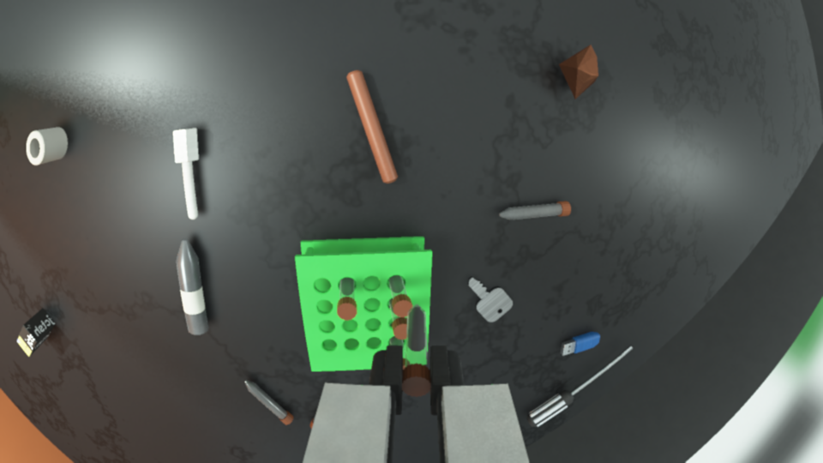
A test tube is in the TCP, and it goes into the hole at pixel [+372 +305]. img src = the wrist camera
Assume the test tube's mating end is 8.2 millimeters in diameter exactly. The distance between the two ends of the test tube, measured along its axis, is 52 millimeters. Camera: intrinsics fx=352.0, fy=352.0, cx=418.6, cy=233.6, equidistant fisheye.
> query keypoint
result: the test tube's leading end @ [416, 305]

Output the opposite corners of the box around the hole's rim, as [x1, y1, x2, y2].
[364, 298, 380, 312]
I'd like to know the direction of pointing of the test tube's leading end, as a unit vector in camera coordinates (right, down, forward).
[0.00, -0.36, 0.93]
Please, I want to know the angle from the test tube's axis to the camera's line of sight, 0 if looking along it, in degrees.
33°
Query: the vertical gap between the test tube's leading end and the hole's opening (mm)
41 mm
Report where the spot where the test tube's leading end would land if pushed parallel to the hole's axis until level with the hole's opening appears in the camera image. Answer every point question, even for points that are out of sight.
[404, 269]
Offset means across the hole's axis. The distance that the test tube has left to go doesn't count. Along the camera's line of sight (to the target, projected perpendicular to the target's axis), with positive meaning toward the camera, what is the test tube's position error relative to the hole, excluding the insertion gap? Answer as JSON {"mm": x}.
{"mm": 19}
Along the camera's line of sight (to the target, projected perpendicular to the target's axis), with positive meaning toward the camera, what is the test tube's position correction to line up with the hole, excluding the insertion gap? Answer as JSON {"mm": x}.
{"mm": -19}
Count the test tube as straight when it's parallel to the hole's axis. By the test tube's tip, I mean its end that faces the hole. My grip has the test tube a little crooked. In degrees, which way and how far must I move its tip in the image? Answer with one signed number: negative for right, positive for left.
10°
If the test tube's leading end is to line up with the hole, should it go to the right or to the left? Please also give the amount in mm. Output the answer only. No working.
left, 22 mm
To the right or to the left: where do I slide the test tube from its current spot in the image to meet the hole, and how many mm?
To the left, 22 mm
